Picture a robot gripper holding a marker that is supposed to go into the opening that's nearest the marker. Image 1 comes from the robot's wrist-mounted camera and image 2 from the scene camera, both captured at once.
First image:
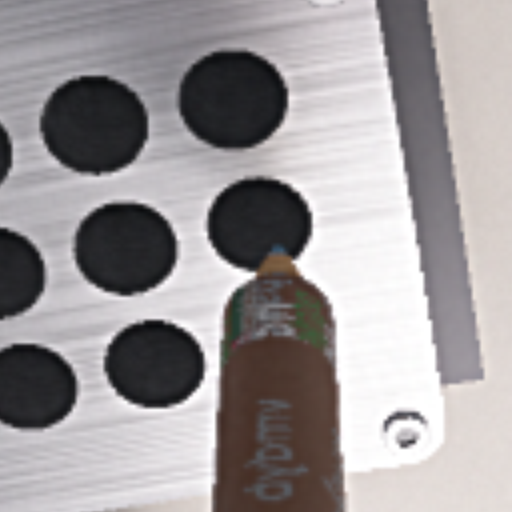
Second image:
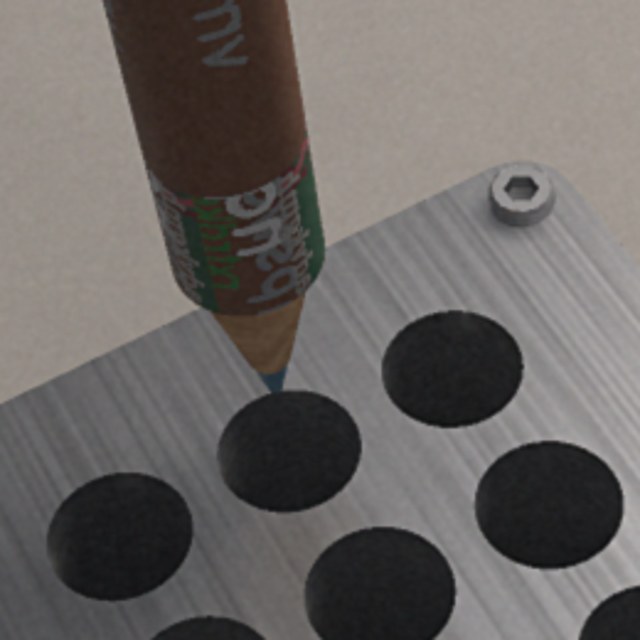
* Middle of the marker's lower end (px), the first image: [278, 250]
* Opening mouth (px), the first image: [259, 225]
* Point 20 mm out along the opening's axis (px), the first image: [258, 292]
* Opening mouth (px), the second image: [289, 450]
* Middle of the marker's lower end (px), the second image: [275, 387]
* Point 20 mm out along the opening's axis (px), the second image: [263, 327]
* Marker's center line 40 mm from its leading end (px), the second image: [216, 100]
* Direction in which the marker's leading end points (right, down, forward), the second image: [0.08, 0.58, 0.81]
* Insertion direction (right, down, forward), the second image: [0.08, 0.58, 0.81]
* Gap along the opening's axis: 7.2 mm
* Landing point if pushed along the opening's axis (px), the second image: [284, 428]
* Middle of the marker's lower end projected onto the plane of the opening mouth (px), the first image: [278, 227]
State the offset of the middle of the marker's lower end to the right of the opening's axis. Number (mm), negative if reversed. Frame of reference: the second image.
0.0
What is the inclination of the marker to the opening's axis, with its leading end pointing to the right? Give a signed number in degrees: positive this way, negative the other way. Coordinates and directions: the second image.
0.0
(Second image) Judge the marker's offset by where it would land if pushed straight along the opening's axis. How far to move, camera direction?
2.5 mm toward the camera.
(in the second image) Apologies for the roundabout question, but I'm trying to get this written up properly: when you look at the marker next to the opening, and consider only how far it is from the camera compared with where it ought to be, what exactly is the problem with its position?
It's too far from the camera
